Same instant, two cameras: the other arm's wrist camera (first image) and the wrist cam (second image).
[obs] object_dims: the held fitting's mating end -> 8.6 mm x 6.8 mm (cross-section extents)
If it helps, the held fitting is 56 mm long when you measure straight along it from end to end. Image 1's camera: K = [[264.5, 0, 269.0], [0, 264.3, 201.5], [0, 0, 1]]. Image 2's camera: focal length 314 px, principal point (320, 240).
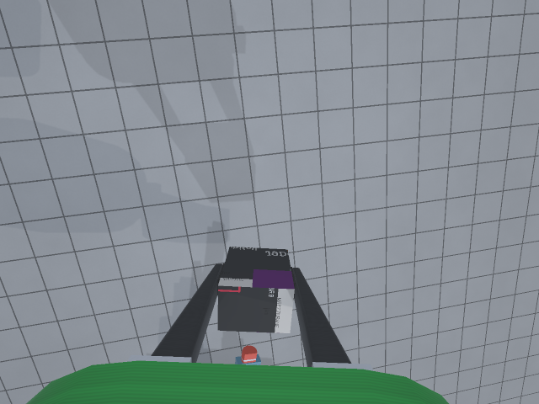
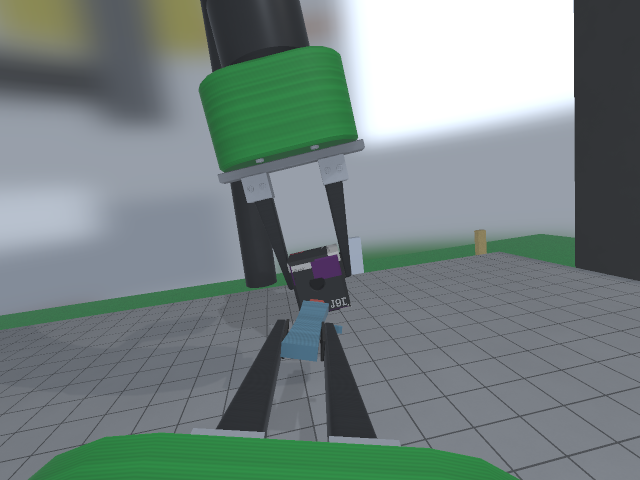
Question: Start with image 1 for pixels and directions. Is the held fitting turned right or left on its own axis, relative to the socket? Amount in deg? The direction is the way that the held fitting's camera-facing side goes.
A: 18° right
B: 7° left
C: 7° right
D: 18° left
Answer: A
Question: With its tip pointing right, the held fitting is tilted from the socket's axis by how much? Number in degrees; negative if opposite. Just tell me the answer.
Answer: 6
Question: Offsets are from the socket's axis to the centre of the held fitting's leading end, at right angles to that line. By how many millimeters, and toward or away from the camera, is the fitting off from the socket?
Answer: 1.7 mm away from the camera.
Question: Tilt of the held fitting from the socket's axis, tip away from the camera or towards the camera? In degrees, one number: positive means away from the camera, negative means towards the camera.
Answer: 6
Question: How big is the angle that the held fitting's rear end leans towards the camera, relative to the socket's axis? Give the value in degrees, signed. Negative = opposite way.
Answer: 6
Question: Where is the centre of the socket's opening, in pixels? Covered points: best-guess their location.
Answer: (253, 311)
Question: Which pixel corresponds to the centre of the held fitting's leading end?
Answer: (249, 350)
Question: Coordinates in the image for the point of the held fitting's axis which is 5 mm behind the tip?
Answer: (248, 358)
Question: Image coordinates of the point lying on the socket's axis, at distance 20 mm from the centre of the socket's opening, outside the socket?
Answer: (251, 341)
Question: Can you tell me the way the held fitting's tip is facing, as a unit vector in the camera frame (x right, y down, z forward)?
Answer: [0.16, -0.97, -0.18]
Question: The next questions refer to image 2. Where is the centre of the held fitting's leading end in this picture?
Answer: (316, 303)
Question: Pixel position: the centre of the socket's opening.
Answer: (317, 283)
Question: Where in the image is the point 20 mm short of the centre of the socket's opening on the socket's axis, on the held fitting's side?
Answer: (317, 295)
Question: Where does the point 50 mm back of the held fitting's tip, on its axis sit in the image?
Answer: (301, 344)
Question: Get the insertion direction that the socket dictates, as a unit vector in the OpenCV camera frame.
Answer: [-0.01, -0.20, 0.98]
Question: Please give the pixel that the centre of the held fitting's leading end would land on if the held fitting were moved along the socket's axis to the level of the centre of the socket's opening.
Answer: (316, 286)
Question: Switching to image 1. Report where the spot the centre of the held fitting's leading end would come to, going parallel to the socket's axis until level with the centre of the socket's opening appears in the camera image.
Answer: (252, 308)
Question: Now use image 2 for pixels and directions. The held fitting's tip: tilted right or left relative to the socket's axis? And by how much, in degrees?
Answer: Right, 7°
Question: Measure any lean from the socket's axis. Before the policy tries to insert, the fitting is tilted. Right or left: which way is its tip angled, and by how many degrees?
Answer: Right, 7 degrees
